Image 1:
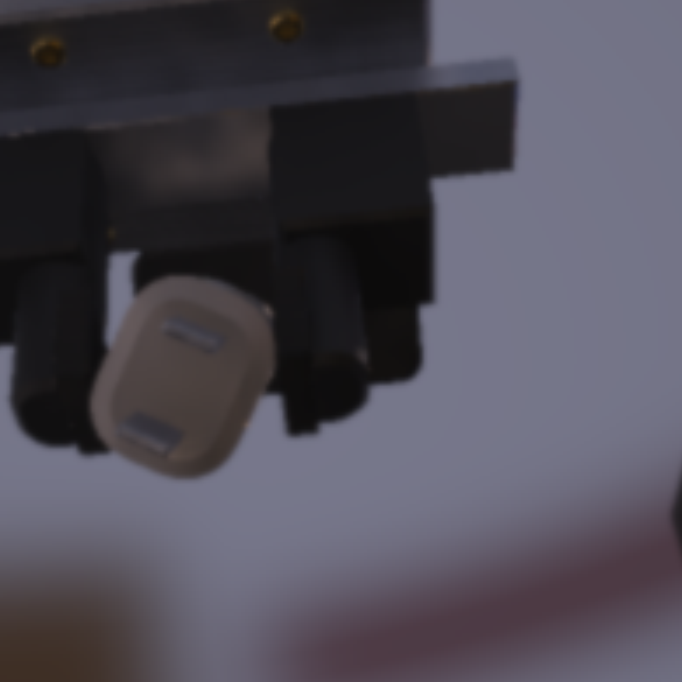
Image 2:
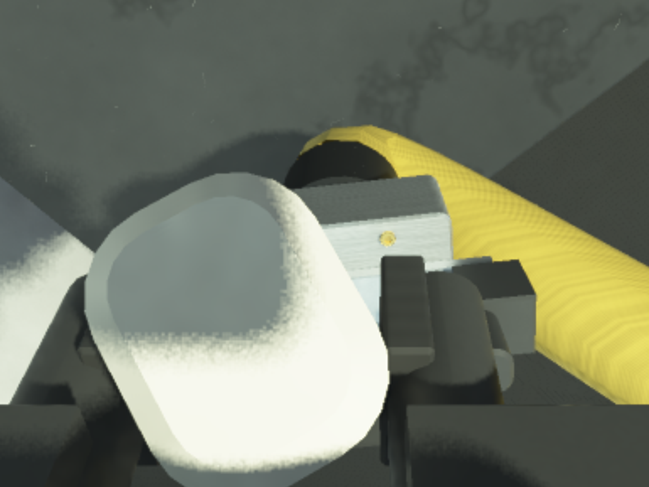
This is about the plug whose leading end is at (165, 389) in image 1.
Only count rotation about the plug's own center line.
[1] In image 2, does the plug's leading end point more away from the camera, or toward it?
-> Away
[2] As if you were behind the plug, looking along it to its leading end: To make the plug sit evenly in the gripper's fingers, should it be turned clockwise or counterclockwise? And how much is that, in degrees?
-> Clockwise, 30°
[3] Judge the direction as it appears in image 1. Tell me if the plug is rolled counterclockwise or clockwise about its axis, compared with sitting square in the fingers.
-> Clockwise
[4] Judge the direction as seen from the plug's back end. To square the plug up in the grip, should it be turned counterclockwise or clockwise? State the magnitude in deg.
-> Clockwise, 30°
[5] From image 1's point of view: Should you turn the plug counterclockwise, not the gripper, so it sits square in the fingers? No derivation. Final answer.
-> Yes
